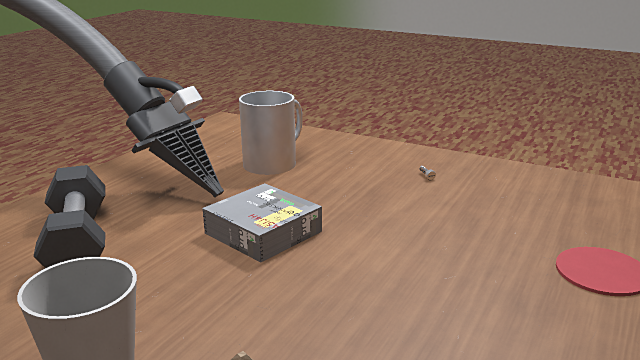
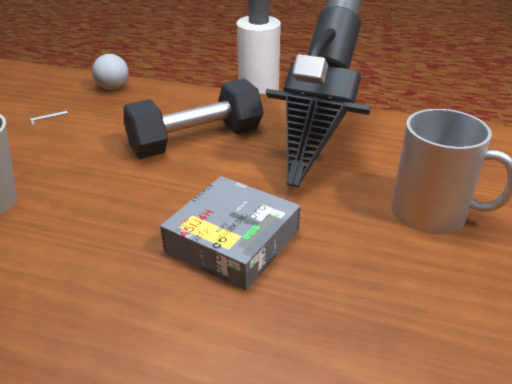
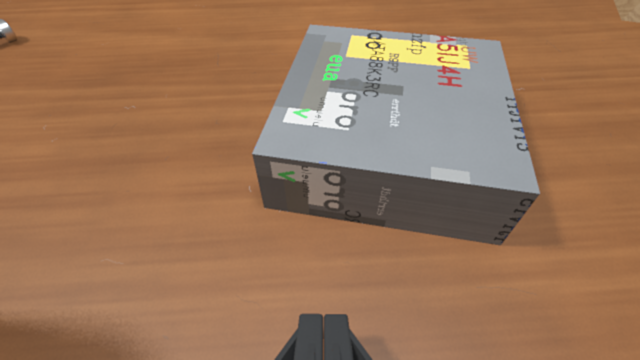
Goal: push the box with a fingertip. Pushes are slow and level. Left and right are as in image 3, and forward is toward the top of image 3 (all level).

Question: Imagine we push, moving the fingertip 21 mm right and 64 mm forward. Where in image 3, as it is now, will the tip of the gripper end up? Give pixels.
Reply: (371, 172)

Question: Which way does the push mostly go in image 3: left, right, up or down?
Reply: up

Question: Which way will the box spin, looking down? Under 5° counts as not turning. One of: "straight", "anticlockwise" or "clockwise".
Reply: straight

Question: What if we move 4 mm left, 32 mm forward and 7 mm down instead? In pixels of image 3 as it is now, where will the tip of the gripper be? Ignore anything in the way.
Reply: (311, 247)

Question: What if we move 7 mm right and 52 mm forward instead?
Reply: (340, 193)
